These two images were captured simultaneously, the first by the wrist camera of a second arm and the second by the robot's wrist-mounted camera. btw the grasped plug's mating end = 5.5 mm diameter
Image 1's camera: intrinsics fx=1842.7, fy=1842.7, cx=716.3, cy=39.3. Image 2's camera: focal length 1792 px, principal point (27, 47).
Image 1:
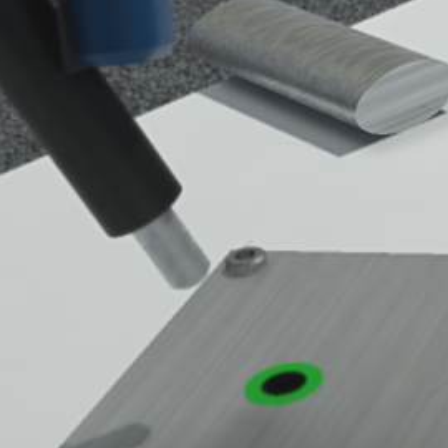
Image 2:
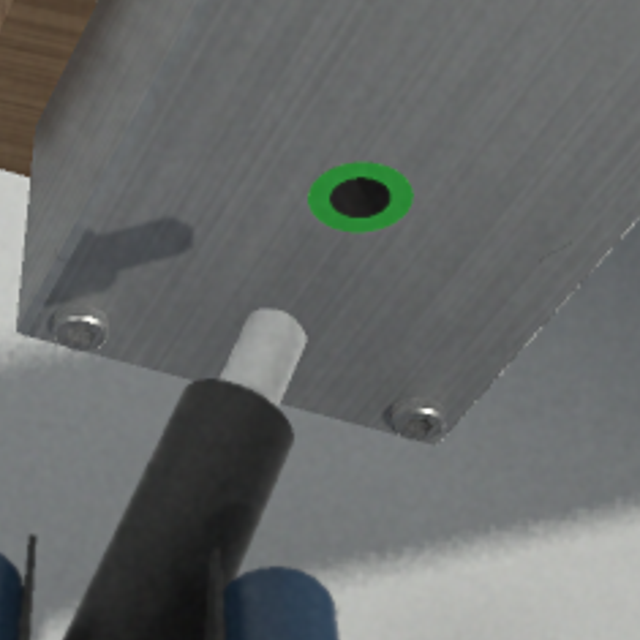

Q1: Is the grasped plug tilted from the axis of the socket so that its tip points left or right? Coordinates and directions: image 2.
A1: right

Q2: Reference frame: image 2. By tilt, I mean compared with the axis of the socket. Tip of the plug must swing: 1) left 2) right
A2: 1

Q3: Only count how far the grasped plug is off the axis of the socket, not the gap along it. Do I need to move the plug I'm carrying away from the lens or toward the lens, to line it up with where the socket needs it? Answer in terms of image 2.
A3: I need to move it away from the lens.

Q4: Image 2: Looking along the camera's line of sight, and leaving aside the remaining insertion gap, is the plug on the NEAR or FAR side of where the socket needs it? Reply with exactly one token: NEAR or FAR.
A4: NEAR

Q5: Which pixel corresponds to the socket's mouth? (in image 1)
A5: (283, 383)

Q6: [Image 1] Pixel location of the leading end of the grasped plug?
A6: (194, 279)

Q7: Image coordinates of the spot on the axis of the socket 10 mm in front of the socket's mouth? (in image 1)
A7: (270, 314)

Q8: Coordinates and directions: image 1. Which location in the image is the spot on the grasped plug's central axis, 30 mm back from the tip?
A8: (52, 82)

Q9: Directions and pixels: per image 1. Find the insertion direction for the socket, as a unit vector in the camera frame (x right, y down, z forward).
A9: [0.08, 0.92, 0.37]

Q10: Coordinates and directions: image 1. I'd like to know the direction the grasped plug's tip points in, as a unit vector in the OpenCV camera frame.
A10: [0.43, 0.81, 0.41]

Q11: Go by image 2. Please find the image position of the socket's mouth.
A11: (360, 197)

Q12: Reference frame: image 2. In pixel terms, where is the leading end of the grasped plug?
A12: (279, 323)

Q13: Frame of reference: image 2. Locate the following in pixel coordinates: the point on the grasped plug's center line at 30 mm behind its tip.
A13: (151, 607)

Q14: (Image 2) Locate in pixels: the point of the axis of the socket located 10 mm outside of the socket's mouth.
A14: (367, 279)

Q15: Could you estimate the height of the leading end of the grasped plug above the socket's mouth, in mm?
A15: 16.0 mm

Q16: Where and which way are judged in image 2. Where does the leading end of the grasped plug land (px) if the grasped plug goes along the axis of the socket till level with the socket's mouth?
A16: (274, 190)

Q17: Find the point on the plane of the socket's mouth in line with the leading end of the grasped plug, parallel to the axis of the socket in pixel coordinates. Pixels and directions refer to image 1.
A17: (218, 391)
